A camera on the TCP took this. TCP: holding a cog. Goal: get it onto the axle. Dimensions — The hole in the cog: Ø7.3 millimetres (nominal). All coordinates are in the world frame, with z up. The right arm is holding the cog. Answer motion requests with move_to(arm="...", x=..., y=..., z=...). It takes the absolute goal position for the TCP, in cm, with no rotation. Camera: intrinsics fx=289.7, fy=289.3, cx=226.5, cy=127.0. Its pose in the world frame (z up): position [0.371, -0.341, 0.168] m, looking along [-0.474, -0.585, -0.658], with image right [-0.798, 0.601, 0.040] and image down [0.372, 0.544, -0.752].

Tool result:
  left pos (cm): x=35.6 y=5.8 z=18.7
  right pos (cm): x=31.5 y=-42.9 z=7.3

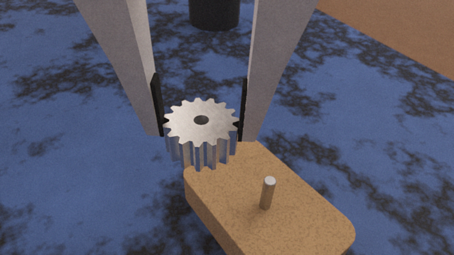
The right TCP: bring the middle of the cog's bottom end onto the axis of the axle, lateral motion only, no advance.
move_to(arm="right", x=29.0, y=-40.2, z=7.3)

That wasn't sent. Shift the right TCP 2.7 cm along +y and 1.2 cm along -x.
move_to(arm="right", x=30.3, y=-40.2, z=7.3)
